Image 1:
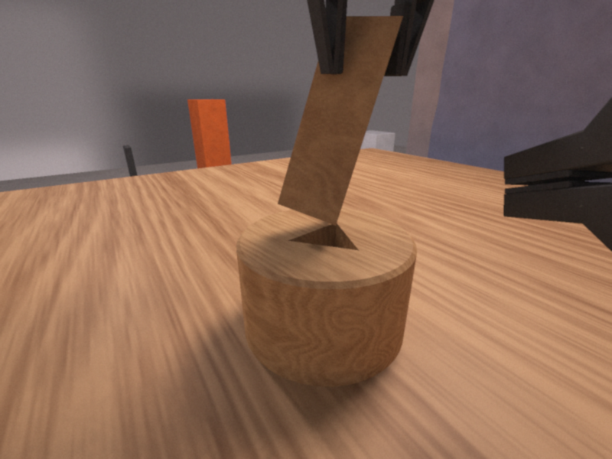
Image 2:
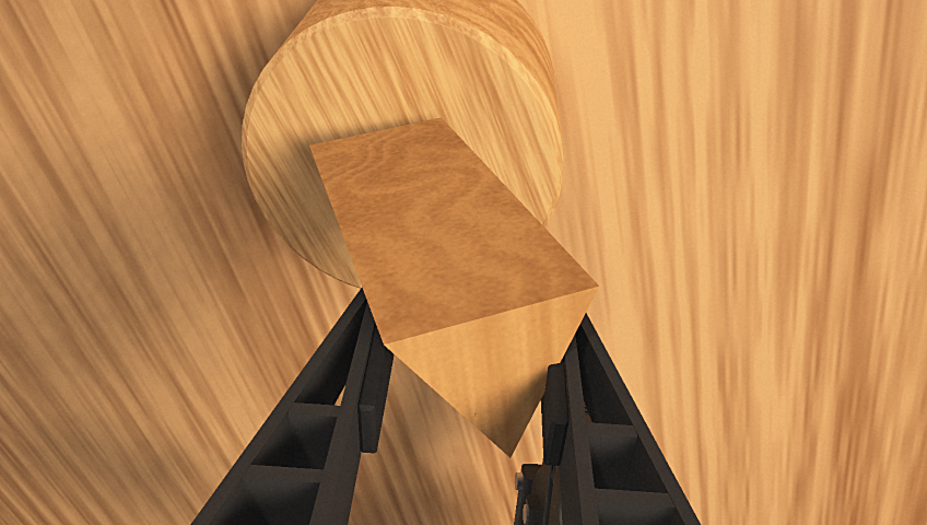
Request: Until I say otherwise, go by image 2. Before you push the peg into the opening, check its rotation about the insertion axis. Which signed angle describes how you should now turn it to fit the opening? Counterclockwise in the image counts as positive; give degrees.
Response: +16°

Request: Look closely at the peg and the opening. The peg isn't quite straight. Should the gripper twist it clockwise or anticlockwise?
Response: anticlockwise

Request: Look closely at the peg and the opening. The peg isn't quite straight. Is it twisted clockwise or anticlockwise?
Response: clockwise

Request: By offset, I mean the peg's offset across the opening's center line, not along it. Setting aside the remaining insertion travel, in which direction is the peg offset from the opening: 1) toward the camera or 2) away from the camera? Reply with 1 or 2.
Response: 1

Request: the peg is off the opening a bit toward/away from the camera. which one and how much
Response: toward, 6 mm

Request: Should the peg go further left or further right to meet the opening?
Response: right

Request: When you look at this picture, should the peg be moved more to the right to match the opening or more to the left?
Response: right

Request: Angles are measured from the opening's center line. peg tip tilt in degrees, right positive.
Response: -18

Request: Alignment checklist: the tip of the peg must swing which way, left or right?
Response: right

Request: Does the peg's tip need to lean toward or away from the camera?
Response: It needs to lean toward the camera.

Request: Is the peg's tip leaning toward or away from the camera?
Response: It's leaning away from the camera.

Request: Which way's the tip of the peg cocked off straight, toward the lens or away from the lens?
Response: Away
